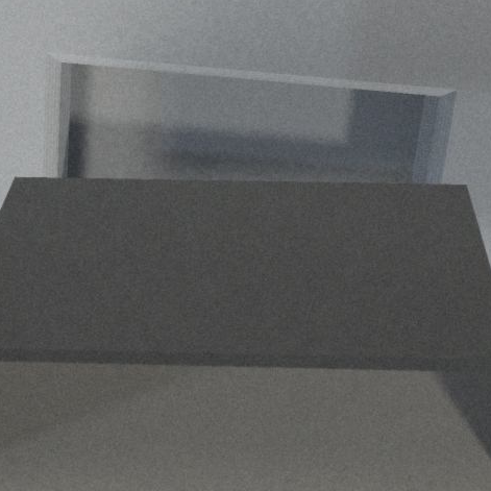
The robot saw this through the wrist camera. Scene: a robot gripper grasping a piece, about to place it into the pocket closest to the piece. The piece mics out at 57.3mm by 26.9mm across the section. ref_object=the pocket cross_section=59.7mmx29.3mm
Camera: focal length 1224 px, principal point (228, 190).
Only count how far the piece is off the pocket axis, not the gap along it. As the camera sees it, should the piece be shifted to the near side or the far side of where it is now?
the far side

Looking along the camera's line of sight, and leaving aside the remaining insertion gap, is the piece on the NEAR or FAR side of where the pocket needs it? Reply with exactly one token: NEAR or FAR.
NEAR

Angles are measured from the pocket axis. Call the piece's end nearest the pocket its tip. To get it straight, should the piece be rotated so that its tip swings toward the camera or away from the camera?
Away from the camera

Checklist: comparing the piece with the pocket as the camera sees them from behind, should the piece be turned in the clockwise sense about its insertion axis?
Yes

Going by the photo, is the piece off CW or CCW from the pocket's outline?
It's off 5° CCW.
